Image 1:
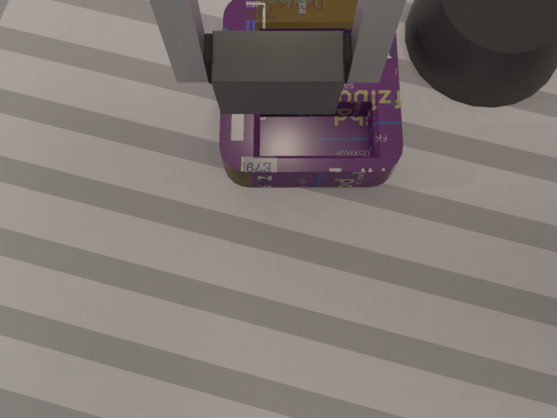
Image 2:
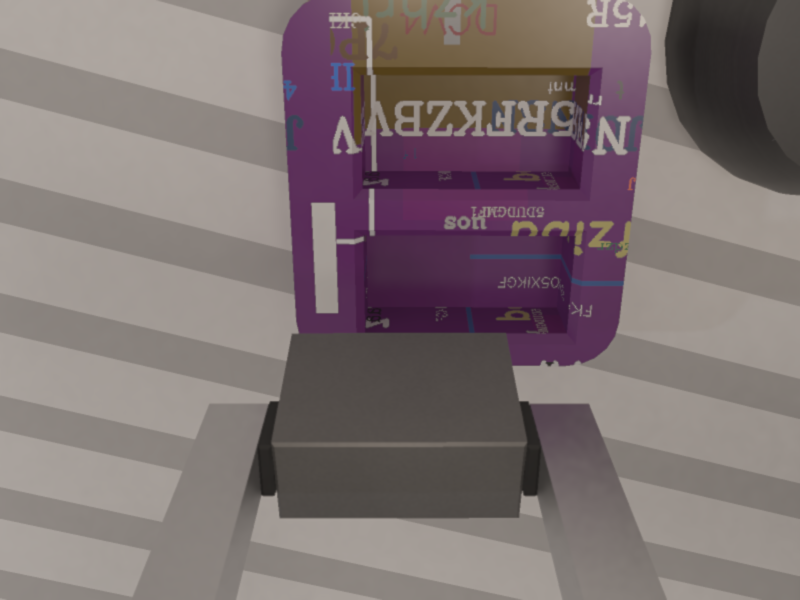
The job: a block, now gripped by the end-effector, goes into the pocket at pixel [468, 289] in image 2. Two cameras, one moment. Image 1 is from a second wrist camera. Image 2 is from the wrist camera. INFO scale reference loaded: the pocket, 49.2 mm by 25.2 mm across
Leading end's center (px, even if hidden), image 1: [277, 91]
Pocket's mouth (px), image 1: [316, 126]
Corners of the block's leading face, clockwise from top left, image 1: [223, 70], [332, 70], [333, 113], [222, 113]
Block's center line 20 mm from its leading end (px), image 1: [277, 71]
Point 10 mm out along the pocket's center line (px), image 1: [317, 116]
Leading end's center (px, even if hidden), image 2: [398, 367]
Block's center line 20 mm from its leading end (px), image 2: [399, 434]
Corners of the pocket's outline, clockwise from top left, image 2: [362, 238], [577, 239], [568, 337], [364, 336]
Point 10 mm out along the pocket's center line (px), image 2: [471, 306]
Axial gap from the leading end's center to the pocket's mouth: 0.0350 m
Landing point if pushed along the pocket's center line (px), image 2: [400, 296]
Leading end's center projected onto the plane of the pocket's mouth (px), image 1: [278, 130]
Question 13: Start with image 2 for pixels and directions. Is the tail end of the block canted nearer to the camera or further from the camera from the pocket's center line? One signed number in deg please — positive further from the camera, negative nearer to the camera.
8
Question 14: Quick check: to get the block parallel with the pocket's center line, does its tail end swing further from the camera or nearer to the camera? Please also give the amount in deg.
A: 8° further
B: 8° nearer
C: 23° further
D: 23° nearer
B
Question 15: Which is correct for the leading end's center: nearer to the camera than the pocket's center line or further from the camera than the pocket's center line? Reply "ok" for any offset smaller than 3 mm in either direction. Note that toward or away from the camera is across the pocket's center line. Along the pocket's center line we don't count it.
ok
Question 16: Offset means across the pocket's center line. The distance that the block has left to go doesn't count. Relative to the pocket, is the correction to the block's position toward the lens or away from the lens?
Toward the lens
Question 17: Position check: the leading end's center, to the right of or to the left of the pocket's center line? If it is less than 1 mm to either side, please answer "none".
Left
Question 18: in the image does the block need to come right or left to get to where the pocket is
right
